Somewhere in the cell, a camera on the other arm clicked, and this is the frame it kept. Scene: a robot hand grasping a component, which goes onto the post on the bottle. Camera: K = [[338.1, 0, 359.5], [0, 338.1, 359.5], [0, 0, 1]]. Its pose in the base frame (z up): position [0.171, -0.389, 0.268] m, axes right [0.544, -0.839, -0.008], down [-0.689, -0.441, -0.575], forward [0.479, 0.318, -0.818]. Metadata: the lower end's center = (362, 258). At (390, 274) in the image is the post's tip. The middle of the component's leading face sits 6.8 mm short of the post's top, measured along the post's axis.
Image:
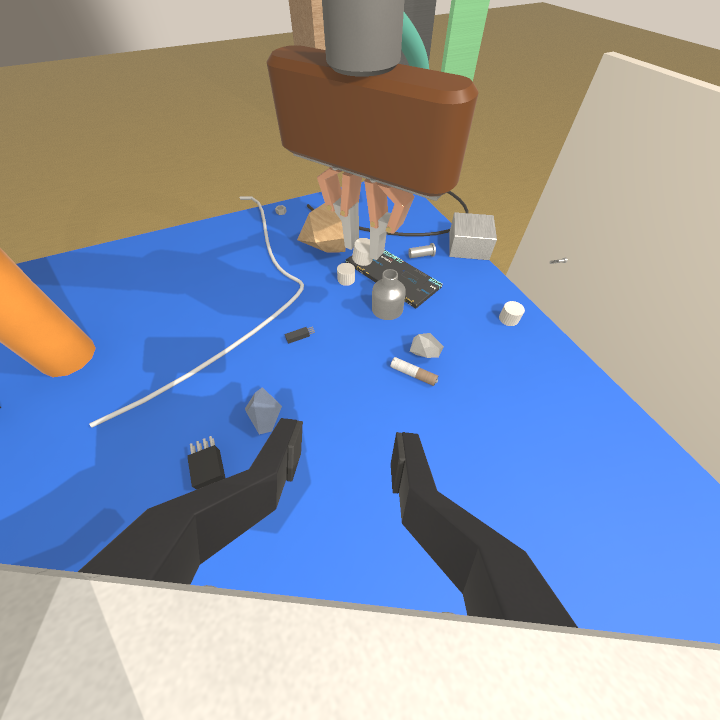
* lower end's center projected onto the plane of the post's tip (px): (362, 263)
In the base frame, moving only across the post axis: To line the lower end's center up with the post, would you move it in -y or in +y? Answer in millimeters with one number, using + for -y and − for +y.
31
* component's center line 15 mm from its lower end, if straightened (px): (362, 245)
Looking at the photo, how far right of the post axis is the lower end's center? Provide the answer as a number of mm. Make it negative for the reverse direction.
-28
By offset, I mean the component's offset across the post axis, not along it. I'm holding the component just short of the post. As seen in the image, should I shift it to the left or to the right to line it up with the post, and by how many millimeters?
To the right, 28 mm
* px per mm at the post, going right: 1.0
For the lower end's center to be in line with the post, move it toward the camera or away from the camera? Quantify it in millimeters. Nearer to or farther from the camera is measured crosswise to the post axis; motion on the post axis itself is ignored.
toward, 14 mm
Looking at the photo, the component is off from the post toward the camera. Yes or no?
No
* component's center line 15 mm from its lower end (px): (364, 246)
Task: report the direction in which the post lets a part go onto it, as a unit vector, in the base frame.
[0.00, 0.00, -1.00]
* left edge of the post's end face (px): (382, 273)
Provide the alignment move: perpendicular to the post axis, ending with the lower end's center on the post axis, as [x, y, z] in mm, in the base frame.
[1.5, -31.2, 0.0]
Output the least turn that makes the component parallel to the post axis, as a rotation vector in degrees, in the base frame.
[-11, 0, 0]
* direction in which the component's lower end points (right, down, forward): [-0.15, 0.47, 0.87]
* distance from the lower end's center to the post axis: 31 mm
